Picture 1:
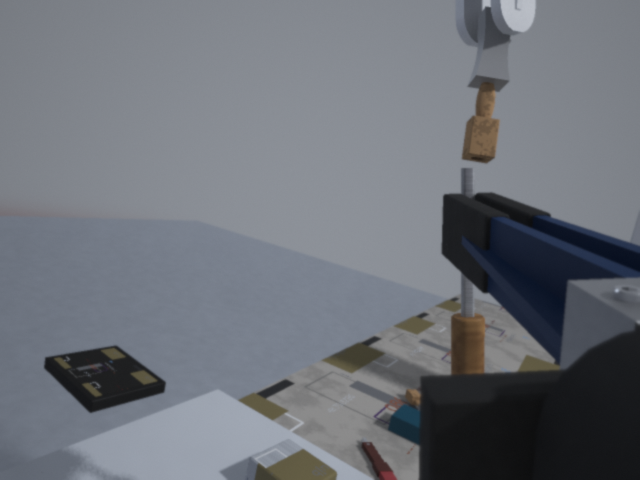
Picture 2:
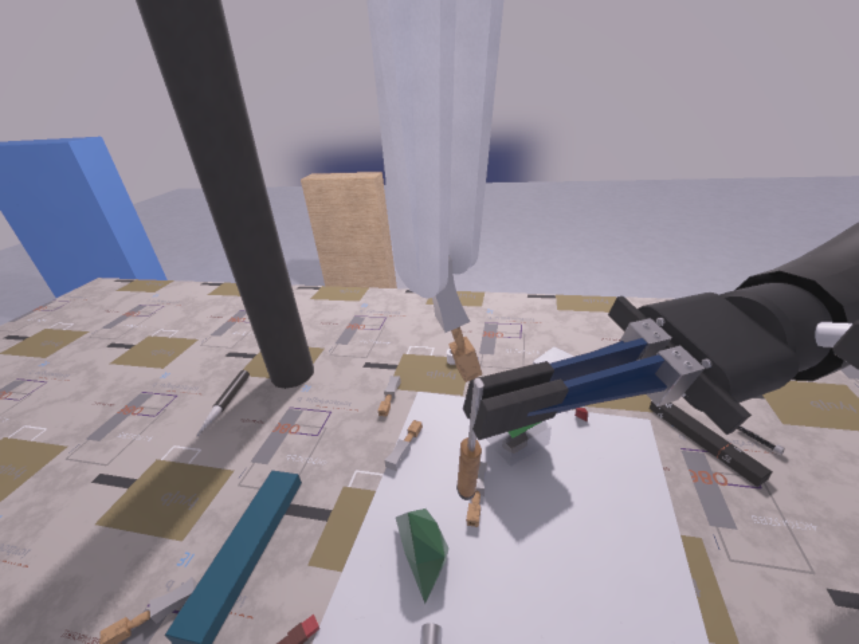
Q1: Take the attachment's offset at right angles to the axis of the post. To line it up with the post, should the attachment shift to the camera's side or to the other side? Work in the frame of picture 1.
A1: the camera's side
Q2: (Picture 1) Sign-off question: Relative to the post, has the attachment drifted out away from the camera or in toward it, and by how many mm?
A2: Out away from the camera, 3.9 mm
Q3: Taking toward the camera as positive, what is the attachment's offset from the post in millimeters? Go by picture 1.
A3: -3.9 mm
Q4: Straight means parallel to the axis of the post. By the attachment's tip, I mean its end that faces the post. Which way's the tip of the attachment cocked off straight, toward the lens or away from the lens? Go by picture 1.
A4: Toward
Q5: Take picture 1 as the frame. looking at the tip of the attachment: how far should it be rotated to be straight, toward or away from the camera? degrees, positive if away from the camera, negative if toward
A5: +16°
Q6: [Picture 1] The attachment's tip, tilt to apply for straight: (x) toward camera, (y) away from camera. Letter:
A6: y
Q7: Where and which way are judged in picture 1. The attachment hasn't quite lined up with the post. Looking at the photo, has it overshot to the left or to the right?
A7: It has overshot to the right.
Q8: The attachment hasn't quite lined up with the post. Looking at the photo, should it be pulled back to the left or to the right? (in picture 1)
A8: It should be pulled back to the left.
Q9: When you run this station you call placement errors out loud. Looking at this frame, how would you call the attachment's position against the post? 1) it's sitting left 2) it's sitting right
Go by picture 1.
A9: 2
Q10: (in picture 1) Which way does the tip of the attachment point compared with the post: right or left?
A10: Left
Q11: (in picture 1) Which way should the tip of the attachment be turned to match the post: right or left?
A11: Right
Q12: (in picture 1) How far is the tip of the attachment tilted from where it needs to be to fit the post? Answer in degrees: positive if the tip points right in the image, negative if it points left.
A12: -7°
